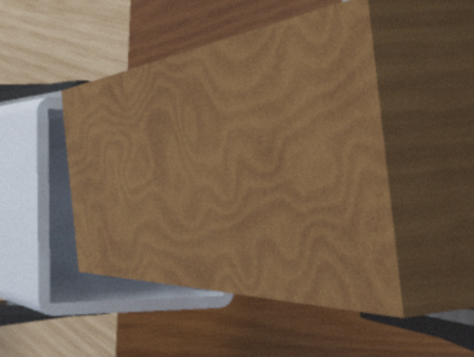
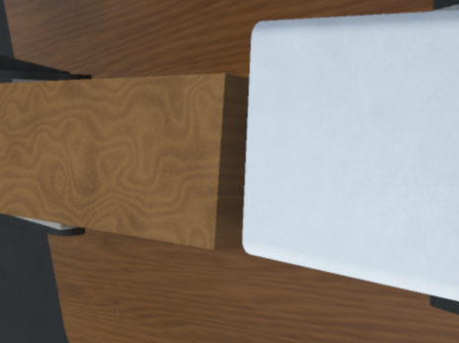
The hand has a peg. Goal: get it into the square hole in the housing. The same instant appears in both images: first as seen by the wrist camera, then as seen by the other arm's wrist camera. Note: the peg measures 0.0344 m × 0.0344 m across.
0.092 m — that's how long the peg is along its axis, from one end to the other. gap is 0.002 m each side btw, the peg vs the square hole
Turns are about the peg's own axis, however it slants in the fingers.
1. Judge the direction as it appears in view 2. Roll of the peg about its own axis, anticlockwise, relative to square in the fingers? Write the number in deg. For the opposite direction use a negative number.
-5

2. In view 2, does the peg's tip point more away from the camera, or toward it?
Toward
